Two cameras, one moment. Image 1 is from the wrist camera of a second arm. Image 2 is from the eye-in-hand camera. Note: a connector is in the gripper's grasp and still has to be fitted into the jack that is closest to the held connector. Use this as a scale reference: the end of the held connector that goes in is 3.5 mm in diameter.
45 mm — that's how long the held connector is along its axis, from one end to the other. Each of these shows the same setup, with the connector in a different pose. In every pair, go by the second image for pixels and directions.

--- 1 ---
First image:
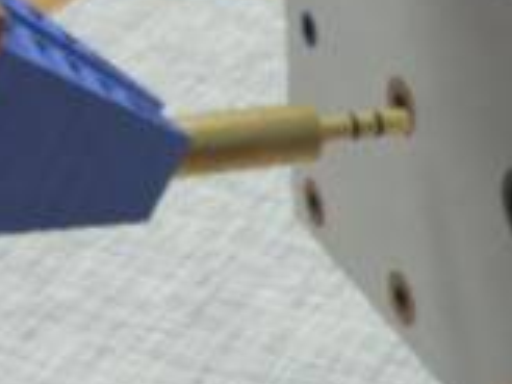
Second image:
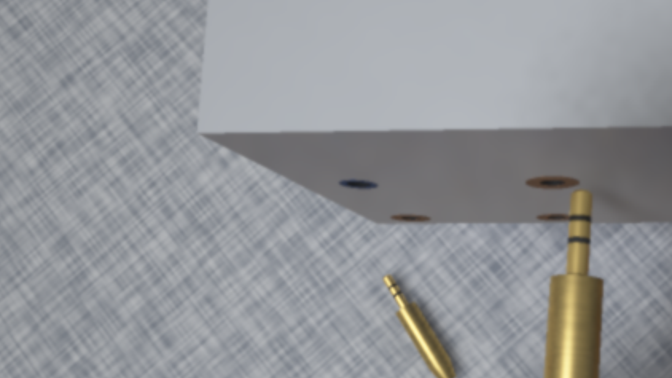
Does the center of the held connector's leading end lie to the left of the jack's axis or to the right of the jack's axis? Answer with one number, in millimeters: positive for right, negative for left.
4.7

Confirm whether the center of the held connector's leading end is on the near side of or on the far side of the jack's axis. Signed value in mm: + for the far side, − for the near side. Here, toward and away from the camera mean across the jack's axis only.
-0.2
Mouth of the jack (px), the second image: (552, 182)

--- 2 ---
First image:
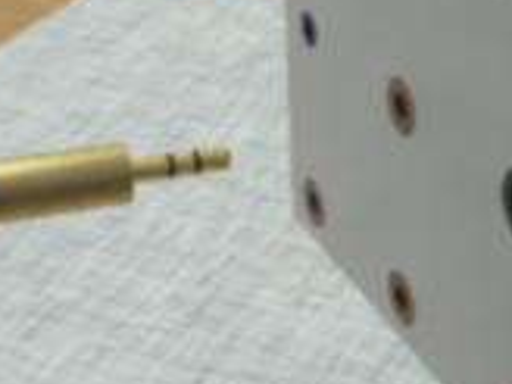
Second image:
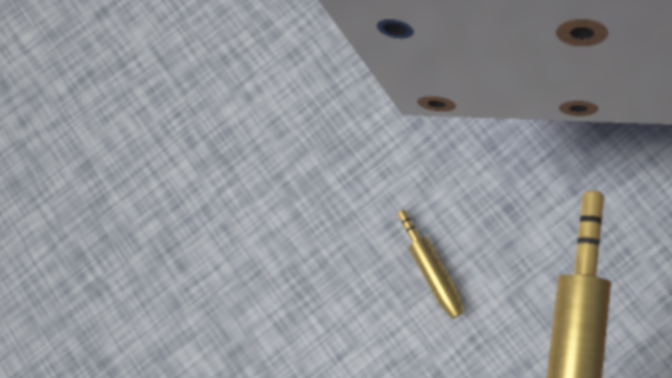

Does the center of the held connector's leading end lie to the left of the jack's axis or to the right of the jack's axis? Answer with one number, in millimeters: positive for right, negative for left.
3.1

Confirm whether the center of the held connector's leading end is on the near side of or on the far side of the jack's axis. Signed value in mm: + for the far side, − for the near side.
0.3
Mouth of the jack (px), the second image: (582, 33)

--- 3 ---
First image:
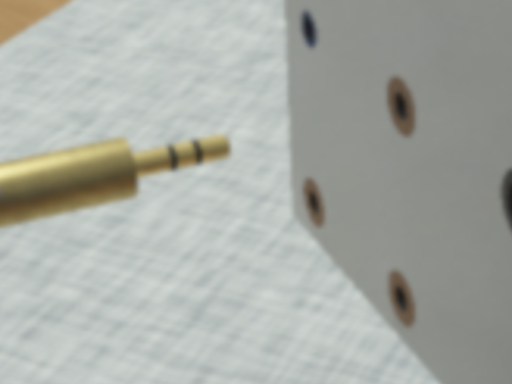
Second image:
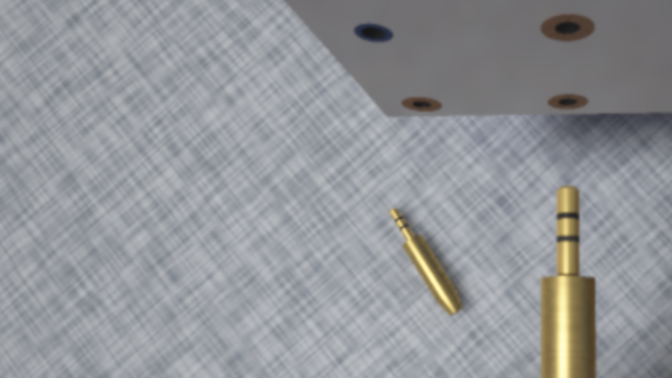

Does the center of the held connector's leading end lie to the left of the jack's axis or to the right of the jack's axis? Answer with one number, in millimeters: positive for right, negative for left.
0.0

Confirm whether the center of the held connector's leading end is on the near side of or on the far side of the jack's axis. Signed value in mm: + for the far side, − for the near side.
0.2
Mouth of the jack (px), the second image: (567, 28)

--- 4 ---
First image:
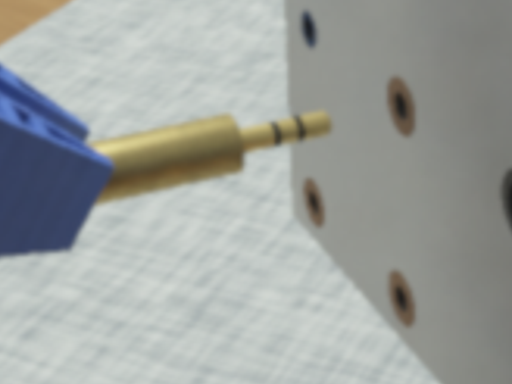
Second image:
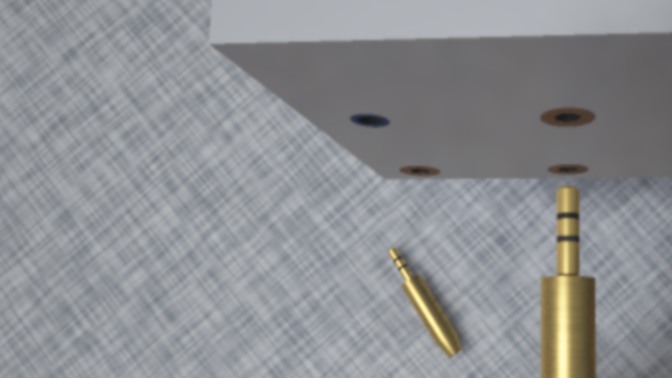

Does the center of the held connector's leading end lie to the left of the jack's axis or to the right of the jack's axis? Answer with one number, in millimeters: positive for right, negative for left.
0.0

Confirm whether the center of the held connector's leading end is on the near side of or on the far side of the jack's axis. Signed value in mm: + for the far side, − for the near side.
0.0
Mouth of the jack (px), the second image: (567, 117)

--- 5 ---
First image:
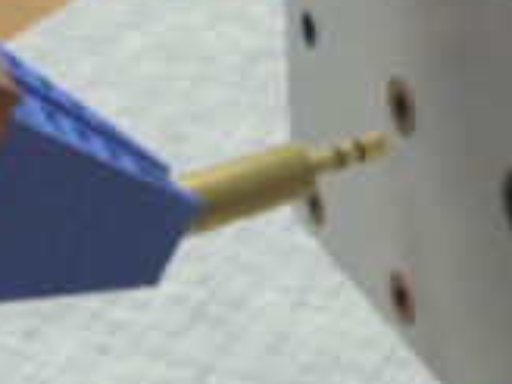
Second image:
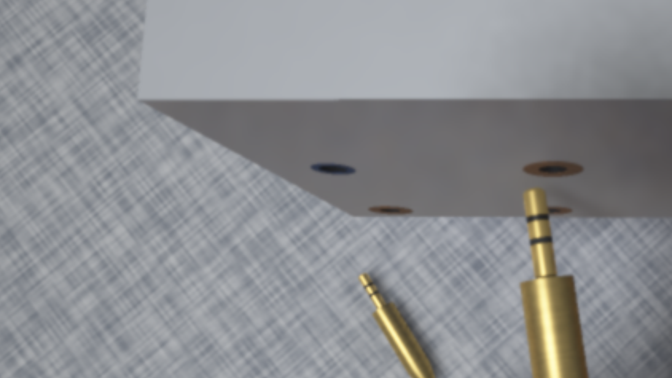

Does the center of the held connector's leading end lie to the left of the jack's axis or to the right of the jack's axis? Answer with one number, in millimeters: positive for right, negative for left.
-2.9

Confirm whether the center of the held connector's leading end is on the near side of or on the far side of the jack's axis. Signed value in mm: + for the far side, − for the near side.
6.8
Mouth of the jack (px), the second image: (553, 169)

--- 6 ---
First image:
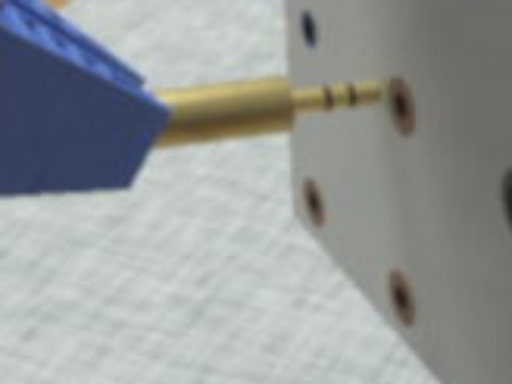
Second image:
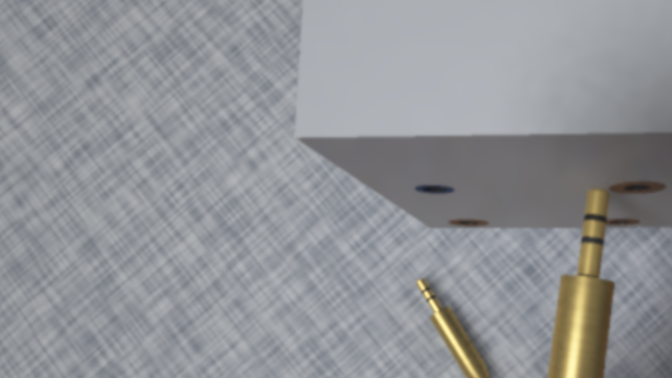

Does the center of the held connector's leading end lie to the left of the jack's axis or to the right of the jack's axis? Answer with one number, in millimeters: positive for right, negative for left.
-5.9
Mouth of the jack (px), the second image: (637, 187)
